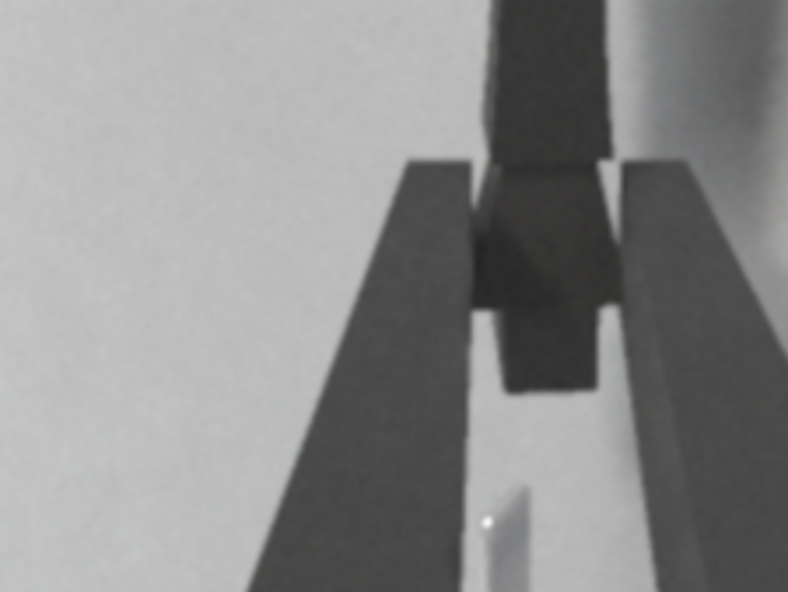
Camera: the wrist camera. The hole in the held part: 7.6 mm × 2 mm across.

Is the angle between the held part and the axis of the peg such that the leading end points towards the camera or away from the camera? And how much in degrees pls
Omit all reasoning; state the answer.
1.5 degrees towards

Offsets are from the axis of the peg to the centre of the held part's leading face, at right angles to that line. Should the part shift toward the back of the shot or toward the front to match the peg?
Toward the front

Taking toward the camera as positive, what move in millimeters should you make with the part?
3.7 mm

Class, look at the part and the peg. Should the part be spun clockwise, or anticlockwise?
clockwise

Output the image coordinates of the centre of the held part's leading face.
(543, 357)

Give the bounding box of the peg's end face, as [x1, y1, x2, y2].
[483, 481, 527, 519]

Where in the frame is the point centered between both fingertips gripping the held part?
(545, 226)

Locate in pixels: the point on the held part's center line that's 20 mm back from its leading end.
(545, 149)

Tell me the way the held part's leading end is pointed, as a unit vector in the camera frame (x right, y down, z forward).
[0.00, 0.92, 0.38]

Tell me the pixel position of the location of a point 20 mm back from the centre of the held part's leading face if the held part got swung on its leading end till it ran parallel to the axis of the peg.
(543, 151)

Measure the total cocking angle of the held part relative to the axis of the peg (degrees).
1.5
